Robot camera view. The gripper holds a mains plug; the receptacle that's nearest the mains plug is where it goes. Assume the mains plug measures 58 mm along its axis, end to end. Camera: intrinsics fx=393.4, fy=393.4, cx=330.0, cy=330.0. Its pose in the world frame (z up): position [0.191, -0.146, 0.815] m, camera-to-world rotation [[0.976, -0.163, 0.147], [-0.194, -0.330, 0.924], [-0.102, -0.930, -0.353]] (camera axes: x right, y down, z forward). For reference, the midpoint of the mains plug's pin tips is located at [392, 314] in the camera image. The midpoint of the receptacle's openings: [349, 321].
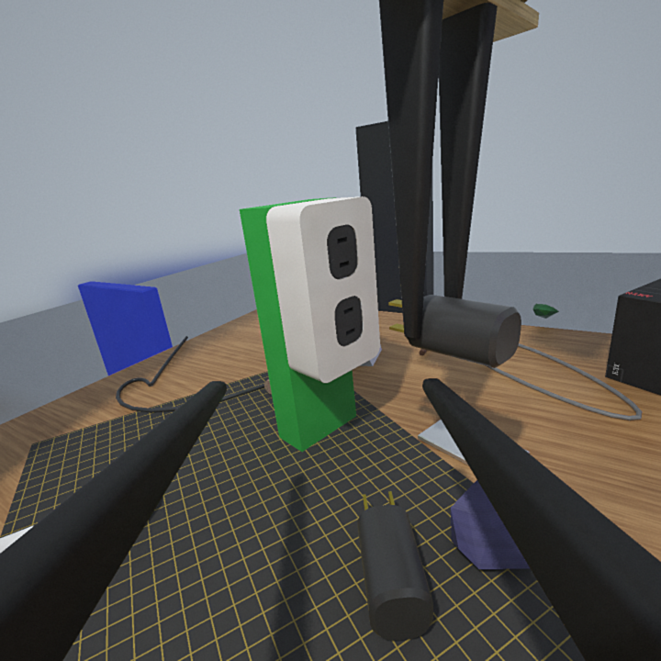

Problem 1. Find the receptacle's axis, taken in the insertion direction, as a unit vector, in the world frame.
[-0.53, 0.85, 0.00]
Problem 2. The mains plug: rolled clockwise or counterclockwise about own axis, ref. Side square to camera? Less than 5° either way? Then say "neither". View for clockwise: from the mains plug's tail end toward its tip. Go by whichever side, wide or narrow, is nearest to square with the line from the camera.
Counterclockwise
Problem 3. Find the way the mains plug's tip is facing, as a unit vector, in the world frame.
[-0.53, 0.85, 0.00]
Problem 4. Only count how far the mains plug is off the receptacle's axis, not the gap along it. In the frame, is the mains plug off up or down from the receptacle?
up
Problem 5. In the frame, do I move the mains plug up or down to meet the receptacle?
down
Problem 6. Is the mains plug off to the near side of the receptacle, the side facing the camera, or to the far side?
near
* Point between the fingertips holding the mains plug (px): [433, 329]
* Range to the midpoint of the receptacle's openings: 22.2 cm
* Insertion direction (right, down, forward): [-0.69, -0.19, 0.70]
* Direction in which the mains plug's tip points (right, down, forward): [-0.69, -0.19, 0.70]
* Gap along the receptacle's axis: 30.2 mm
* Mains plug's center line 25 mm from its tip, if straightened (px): [435, 323]
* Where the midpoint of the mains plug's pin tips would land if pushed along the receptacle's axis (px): [349, 305]
